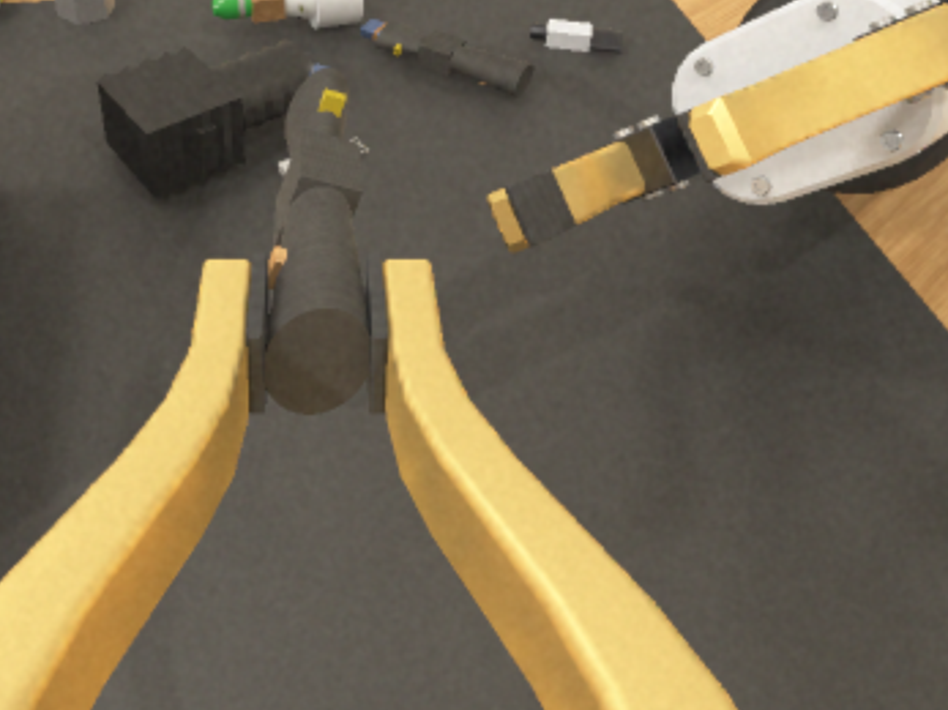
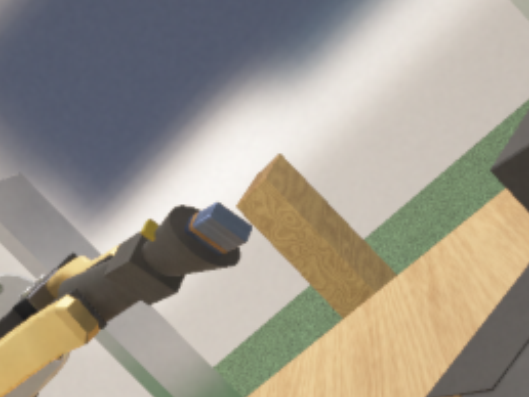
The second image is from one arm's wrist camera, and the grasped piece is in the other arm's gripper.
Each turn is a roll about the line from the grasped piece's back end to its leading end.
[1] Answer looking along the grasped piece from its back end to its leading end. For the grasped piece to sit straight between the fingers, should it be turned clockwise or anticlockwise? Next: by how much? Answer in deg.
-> 17° anticlockwise
